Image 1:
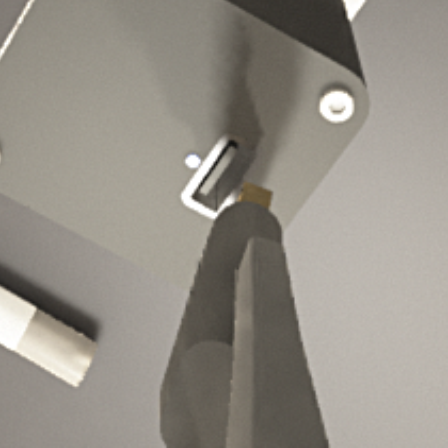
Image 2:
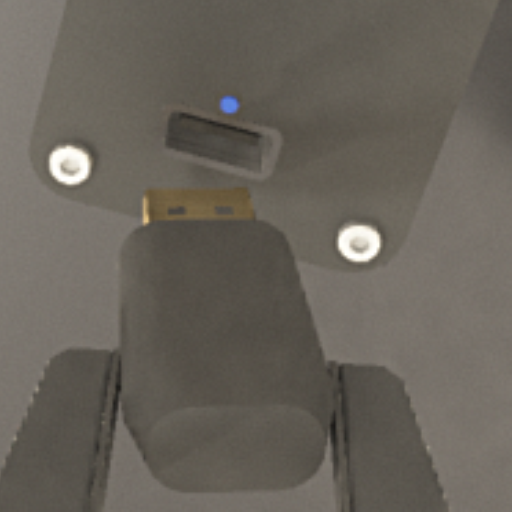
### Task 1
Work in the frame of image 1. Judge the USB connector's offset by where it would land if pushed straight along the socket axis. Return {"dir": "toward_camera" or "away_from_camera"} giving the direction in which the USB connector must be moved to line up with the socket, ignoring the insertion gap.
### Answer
{"dir": "toward_camera"}

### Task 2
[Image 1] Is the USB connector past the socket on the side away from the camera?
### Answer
Yes

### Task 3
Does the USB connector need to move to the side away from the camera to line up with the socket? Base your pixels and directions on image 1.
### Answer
No

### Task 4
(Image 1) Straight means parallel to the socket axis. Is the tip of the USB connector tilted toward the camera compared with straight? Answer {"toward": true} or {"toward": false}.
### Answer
{"toward": false}

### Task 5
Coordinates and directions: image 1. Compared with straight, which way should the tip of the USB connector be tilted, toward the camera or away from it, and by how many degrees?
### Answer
Toward the camera, 9°

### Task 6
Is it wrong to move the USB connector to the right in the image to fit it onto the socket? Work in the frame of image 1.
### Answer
Yes

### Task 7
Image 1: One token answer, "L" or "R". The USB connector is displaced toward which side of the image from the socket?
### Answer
R

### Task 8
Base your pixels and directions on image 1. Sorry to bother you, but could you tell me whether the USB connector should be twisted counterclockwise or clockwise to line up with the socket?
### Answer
Clockwise

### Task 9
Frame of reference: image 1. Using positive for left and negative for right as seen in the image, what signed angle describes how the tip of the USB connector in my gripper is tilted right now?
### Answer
-6°

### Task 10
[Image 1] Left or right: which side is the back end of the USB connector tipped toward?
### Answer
Left
